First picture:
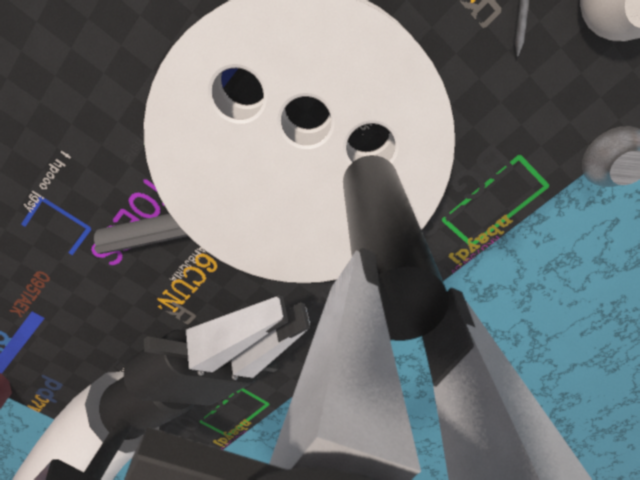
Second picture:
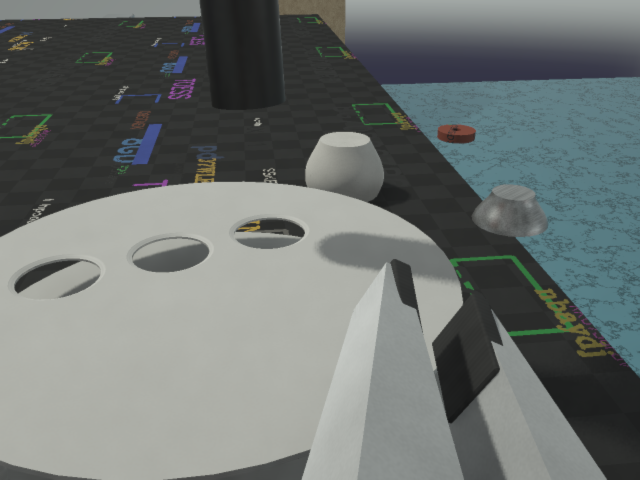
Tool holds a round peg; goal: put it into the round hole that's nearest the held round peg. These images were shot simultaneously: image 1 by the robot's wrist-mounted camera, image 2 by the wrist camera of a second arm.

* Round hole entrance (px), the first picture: [370, 147]
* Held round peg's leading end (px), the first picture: [370, 181]
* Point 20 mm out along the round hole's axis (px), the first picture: [373, 159]
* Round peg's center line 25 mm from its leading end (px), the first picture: [375, 200]
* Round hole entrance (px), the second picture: [269, 230]
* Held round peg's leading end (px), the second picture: [248, 102]
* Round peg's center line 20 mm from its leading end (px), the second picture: [243, 51]
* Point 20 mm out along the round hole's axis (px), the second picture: [267, 189]
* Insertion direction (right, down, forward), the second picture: [0.00, 0.89, 0.45]
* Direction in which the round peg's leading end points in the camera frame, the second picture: [0.05, 0.92, 0.40]
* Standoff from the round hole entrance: 58.5 mm
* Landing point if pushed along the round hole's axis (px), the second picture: [255, 231]
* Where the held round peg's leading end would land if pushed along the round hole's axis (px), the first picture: [363, 142]
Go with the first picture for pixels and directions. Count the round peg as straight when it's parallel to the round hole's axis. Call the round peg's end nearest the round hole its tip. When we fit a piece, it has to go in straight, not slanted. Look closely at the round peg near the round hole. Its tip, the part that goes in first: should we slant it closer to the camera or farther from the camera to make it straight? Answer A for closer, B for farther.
A
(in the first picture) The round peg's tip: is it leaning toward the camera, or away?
away
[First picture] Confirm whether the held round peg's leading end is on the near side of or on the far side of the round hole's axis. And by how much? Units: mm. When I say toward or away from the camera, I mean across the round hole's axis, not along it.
4.6 mm to the near side
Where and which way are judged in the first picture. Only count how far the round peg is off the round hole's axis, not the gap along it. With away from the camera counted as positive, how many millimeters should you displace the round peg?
4.6 mm
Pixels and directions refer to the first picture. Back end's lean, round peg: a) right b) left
a
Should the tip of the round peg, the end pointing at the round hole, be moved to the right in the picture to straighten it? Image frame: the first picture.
Yes
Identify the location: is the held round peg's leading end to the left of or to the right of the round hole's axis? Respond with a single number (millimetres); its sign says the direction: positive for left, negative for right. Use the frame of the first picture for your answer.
4.0
